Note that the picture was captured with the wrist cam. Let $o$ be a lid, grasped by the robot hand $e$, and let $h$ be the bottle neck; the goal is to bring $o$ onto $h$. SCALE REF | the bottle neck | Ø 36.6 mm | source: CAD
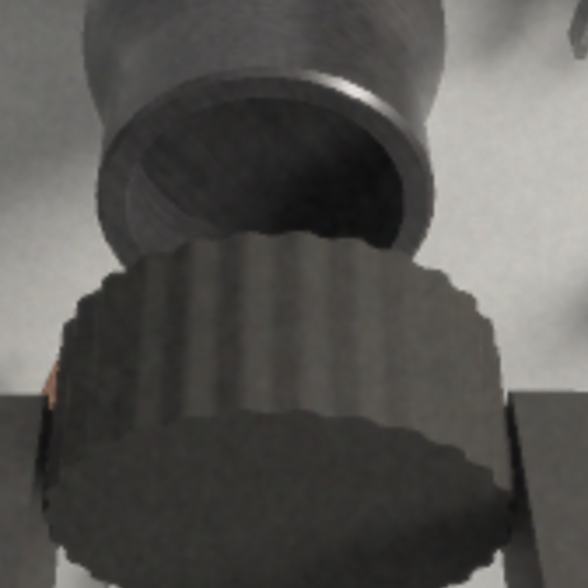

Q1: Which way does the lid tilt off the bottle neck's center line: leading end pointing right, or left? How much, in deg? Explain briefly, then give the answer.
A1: Leading end at (276, 364)
10 mm back along its center line: (276, 456)
If it were straight, that would be at (278, 444)
The difference has a component of 1.5 px left
At about 11.0 px/mm, that's 1.5 / 11.0 = 0.1 mm
Its rear end leans asin(0.1 / 10) = 1° that way, so its leading end points right
So: right, 1 degree

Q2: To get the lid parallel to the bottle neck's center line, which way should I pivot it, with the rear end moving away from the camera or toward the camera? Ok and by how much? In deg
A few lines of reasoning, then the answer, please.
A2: If it were straight, the lid would be seen about 47° from end-on
It's seen about 58° from end-on
Its rear end leans 58 - 47 = 11° away from the camera, so its leading end points toward the camera
So: toward, 11 degrees

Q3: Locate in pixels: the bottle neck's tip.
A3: (264, 210)

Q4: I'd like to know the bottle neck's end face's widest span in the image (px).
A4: 326 px

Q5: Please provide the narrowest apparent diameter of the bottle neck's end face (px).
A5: 247 px

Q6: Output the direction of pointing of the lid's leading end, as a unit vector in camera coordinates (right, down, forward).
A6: [0.04, -0.81, 0.59]
